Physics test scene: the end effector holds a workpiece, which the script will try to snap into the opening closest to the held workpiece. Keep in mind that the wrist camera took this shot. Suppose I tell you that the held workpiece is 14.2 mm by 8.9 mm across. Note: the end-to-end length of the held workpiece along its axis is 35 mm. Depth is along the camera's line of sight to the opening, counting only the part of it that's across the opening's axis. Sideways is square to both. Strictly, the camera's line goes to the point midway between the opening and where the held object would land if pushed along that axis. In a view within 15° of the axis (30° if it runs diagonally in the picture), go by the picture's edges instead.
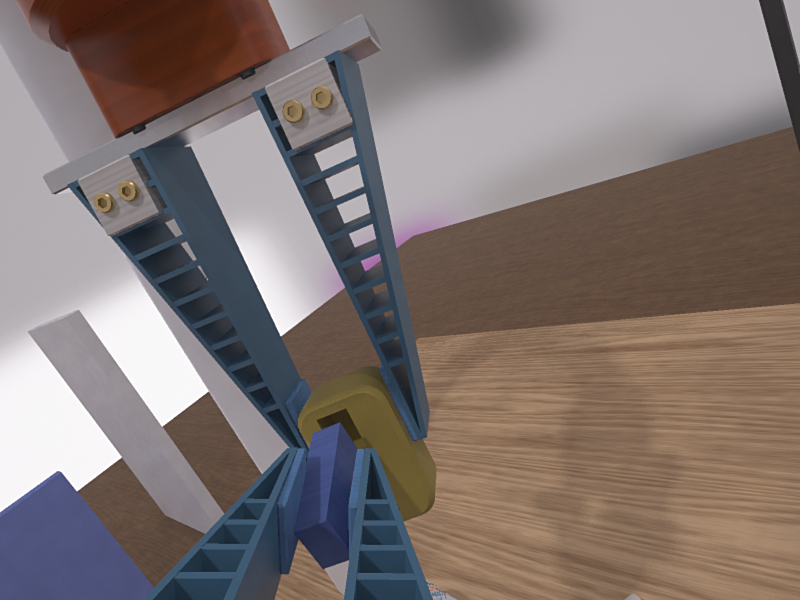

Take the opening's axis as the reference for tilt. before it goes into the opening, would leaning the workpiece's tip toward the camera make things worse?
yes
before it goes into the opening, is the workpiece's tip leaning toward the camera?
yes
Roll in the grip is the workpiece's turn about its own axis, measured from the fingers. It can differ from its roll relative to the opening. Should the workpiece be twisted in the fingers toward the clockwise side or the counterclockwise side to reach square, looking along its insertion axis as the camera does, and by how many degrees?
the clockwise side, 27 degrees
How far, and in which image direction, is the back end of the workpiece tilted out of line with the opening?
9° to the right
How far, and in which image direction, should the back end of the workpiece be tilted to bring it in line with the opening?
9° to the left
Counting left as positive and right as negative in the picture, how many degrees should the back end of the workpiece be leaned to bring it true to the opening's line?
9°
